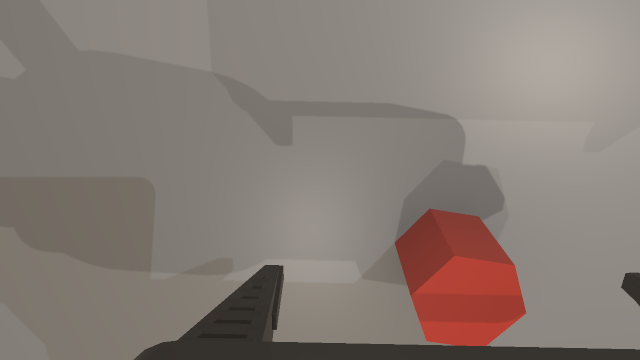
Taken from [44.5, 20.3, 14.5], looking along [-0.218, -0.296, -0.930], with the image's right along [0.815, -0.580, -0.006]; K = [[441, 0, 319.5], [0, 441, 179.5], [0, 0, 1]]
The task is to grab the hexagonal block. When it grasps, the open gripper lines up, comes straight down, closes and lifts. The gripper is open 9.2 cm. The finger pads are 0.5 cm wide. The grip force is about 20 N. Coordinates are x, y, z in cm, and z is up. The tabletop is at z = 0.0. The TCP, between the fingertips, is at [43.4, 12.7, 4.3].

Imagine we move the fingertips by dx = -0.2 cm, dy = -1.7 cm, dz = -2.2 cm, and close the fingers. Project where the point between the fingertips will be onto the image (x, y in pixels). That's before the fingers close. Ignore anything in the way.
[456, 276]

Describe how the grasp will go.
It's held firmly, and lifts cleanly.

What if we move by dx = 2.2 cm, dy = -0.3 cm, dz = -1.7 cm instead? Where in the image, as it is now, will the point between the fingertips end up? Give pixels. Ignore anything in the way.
[506, 213]

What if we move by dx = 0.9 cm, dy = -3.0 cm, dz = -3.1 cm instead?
[492, 274]
